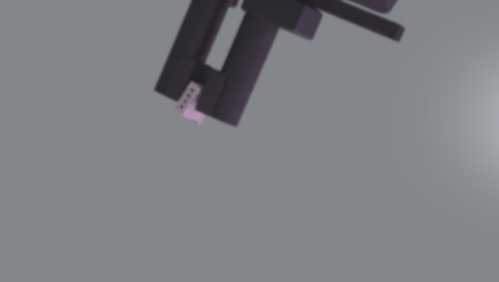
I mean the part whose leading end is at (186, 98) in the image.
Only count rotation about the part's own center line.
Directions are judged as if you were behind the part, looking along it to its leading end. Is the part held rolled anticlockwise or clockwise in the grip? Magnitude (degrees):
anticlockwise, 10°

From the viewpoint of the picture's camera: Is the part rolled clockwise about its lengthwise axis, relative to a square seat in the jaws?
yes

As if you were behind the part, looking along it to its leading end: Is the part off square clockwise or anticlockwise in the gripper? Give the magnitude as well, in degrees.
anticlockwise, 10°
